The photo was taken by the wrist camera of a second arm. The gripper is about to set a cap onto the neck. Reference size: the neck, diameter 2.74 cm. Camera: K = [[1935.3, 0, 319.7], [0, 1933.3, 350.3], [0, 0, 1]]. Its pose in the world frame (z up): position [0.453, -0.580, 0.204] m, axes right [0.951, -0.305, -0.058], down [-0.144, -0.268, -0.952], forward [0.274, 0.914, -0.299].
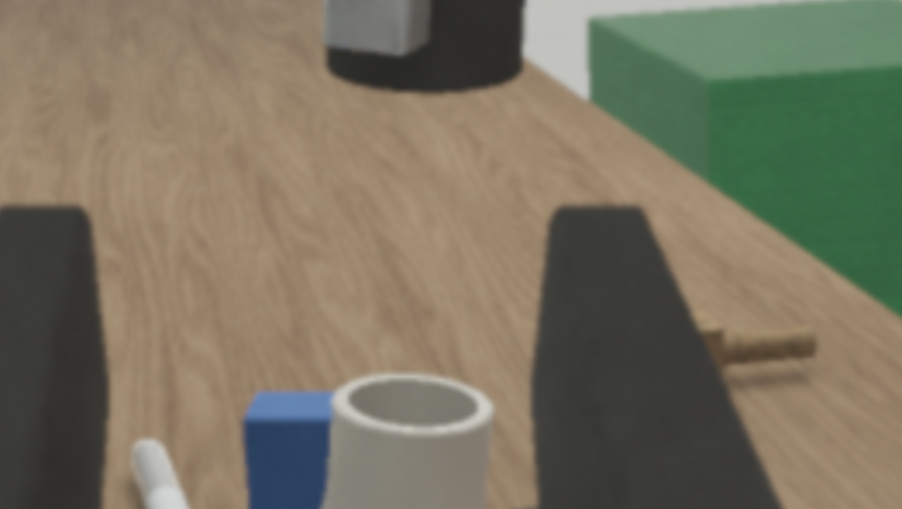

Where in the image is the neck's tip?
(413, 402)
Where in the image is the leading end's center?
(423, 67)
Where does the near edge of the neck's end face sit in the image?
(411, 431)
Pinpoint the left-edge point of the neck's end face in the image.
(336, 396)
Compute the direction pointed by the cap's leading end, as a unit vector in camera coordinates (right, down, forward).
[0.00, 0.92, 0.39]
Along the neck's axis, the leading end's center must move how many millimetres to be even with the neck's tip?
59 mm
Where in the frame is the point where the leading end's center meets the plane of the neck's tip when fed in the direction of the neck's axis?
(400, 414)
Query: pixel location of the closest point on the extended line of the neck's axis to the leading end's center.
(436, 60)
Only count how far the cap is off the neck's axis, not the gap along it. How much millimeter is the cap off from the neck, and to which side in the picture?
2 mm to the left
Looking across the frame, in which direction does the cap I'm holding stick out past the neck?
To the left.
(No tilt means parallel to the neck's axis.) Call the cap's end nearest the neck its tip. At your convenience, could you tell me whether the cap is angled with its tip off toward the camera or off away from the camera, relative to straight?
Away
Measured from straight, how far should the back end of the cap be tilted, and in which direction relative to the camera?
3.0°, away from the camera
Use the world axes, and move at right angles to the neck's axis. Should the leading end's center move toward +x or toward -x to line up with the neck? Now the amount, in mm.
4 mm +x
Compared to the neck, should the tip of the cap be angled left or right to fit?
Left.
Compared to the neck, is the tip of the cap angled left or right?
Right.
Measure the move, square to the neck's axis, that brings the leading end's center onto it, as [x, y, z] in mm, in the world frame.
[4.1, 4.9, 0.0]
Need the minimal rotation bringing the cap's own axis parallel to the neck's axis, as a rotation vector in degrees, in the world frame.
[-2, 3, 0]
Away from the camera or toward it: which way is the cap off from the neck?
toward
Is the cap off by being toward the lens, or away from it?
Toward the lens, 6 mm.
